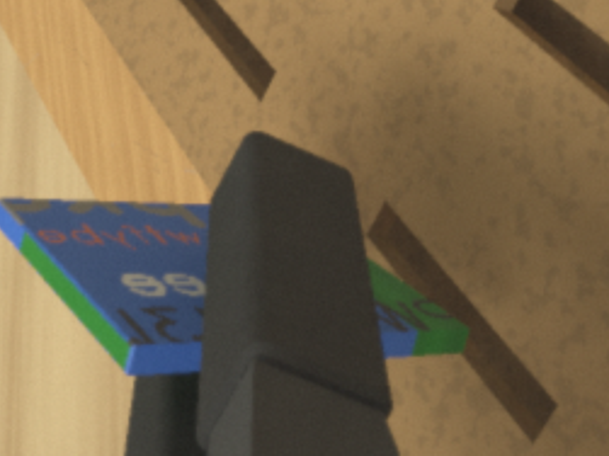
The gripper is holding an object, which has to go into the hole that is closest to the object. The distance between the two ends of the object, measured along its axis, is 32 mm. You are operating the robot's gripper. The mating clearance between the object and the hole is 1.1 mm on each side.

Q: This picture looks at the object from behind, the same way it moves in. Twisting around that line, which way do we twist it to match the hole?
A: Clockwise.

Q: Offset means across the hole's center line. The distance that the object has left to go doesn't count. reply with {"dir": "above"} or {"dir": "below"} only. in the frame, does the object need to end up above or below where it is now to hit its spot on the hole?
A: {"dir": "below"}

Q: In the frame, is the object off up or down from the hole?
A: up

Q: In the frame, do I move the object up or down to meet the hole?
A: down

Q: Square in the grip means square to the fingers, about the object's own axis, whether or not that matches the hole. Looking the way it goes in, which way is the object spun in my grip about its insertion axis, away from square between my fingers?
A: Counterclockwise

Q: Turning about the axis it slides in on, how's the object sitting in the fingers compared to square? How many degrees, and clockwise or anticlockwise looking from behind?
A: 16 degrees anticlockwise
